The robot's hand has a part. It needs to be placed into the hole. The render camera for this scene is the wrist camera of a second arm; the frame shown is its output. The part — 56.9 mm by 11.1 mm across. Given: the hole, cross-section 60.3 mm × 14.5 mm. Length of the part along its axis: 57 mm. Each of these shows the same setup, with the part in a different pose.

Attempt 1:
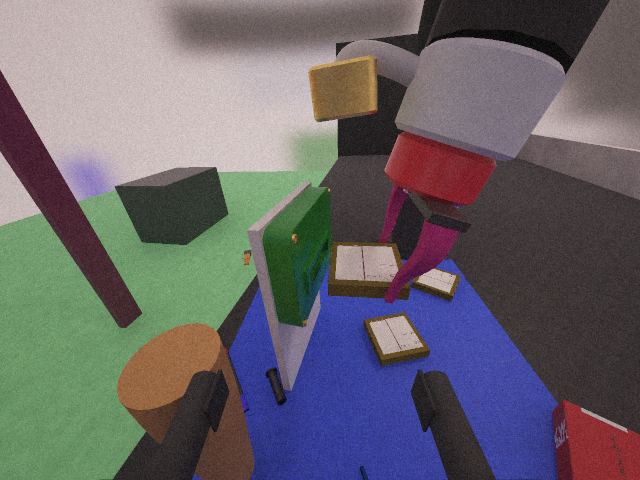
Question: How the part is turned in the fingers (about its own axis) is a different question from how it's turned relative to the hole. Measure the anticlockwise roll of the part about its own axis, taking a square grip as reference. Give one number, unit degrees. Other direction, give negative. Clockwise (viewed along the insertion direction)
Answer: +2
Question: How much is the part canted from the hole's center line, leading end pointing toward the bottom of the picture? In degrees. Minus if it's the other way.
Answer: +4
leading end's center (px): (330, 265)

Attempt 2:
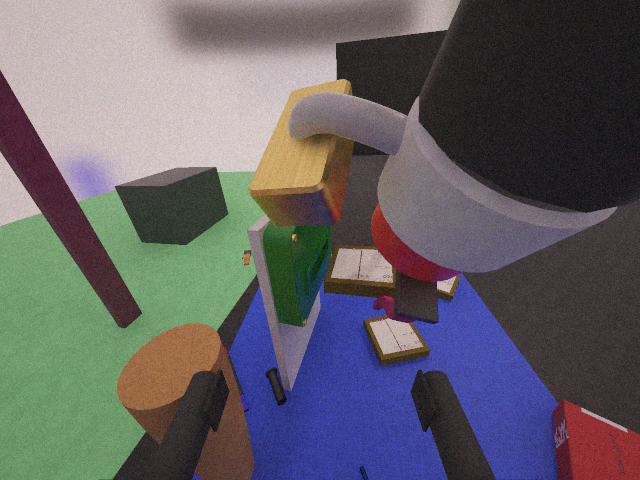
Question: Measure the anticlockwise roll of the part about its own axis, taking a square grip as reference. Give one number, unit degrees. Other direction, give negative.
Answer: -31
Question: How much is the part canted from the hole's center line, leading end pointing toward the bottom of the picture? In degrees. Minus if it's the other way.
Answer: +2
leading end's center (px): (330, 266)

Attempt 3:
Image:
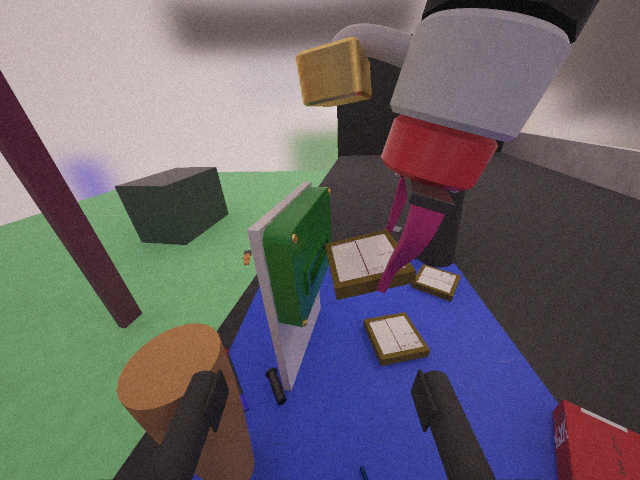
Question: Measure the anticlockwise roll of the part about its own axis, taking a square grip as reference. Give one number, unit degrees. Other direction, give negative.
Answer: +7
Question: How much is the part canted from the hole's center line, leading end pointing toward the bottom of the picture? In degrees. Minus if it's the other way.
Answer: +19
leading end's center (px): (330, 268)

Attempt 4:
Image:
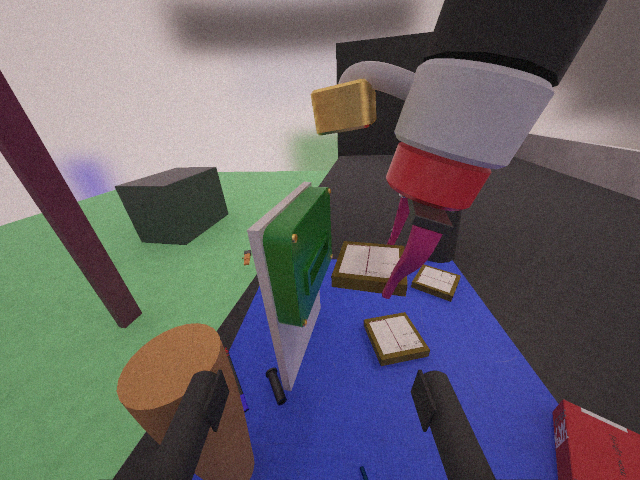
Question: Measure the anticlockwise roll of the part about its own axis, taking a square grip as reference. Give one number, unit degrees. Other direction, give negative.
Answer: 0
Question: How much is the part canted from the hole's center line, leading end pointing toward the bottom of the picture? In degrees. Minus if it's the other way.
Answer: 0
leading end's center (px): (338, 261)

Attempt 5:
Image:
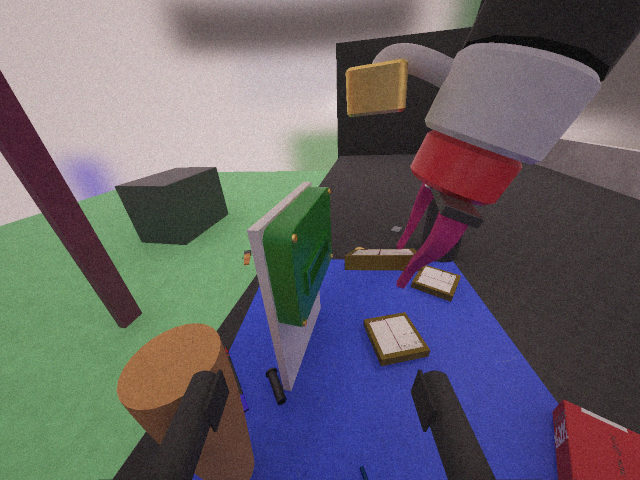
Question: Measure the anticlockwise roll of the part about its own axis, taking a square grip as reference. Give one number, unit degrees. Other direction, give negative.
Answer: -25
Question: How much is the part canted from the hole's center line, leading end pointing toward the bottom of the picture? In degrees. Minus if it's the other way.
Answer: +6
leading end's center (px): (350, 258)

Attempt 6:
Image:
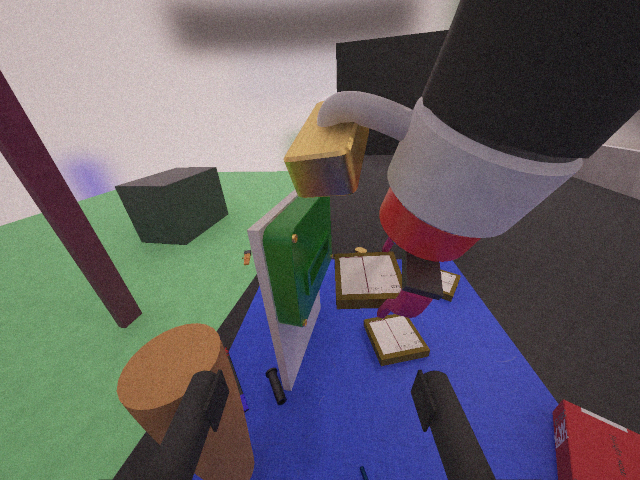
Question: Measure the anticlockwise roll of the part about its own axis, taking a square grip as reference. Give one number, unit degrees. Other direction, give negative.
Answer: -14
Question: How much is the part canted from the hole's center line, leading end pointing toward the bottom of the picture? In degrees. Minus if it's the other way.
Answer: +8
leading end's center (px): (335, 278)

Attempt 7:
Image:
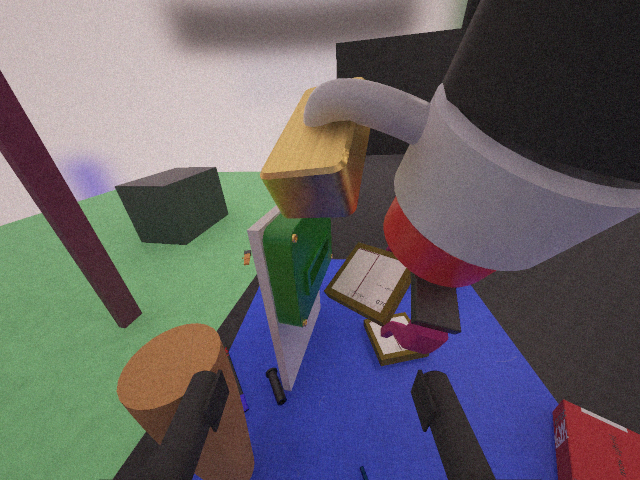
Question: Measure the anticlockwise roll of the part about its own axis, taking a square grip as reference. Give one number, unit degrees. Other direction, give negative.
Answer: -4
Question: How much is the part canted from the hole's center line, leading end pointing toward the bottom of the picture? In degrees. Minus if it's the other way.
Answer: -13
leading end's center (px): (343, 268)
